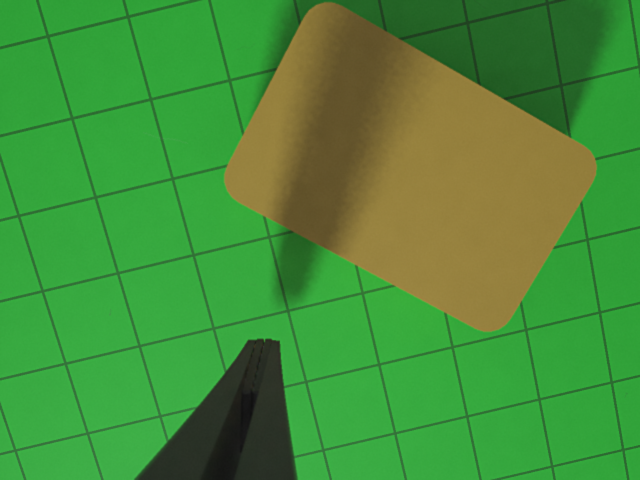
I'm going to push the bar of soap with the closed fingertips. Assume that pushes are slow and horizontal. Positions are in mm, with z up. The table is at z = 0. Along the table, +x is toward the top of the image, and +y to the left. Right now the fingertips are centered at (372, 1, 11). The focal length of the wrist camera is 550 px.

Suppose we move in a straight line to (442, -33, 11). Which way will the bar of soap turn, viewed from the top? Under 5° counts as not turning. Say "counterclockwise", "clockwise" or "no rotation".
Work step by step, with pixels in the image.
The push goes from (263, 362) to (392, 105).
In the image, it goes mostly up.
The center of mass is at (403, 173).
The push's line passes left of the center of mass.
Pushing up, left of the center of mass, turns it clockwise.
Answer: clockwise
